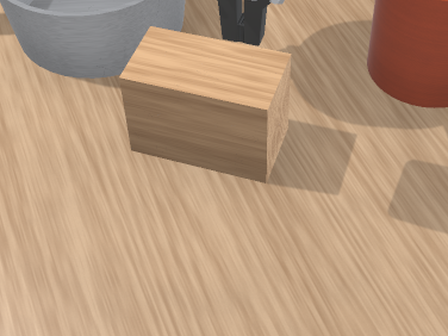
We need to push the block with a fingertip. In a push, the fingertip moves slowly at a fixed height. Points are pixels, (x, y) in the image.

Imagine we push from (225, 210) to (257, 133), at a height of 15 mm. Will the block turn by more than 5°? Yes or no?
Yes
